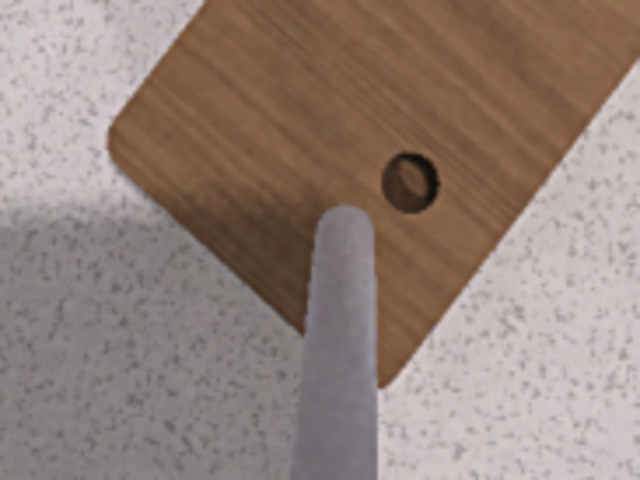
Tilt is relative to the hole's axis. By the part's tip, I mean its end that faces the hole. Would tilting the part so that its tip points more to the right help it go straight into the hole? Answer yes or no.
yes

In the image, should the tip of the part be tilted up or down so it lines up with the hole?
down

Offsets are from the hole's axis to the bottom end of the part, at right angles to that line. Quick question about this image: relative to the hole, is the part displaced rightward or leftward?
It's displaced leftward.

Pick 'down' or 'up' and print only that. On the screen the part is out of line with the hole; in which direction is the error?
down
